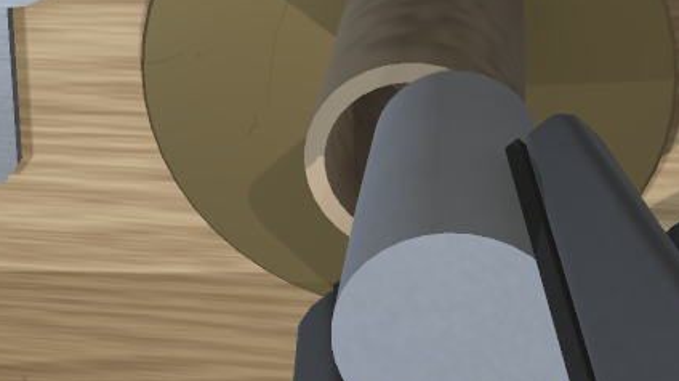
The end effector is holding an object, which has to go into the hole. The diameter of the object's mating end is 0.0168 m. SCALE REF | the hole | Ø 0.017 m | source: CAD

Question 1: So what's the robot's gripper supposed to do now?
Shift the object 4 mm to the left and 3 mm further from the camera. Then slide it straight in.
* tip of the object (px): [455, 145]
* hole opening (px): [413, 163]
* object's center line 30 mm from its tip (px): [453, 312]
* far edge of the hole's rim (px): [405, 239]
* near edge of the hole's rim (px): [421, 82]
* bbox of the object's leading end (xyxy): [374, 71, 537, 217]
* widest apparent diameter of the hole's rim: 180 px
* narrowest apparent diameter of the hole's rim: 157 px
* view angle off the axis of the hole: 27°

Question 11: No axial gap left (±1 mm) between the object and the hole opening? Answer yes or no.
yes
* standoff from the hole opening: 0 mm
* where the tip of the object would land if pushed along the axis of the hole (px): [455, 143]
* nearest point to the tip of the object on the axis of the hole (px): [412, 165]
